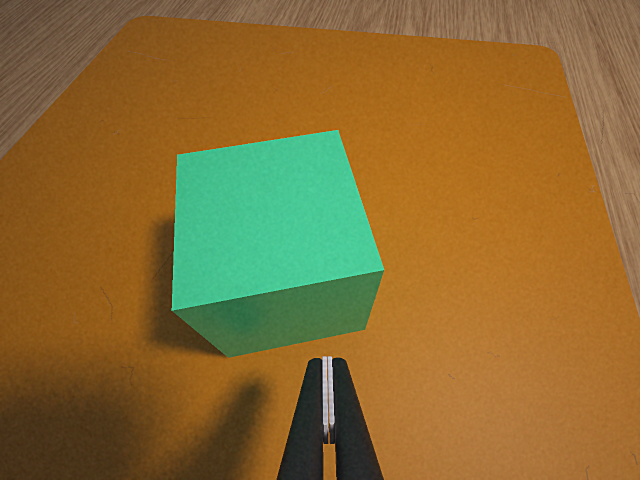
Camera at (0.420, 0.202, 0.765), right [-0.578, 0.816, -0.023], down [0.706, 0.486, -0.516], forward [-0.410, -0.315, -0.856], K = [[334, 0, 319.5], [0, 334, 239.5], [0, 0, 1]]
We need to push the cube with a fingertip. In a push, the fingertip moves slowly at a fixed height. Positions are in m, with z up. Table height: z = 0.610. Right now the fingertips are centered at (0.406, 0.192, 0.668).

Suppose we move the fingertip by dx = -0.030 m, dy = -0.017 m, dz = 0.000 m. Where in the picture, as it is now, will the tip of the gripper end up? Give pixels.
(337, 256)

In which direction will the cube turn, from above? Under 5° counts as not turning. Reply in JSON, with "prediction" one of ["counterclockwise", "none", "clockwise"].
{"prediction": "counterclockwise"}
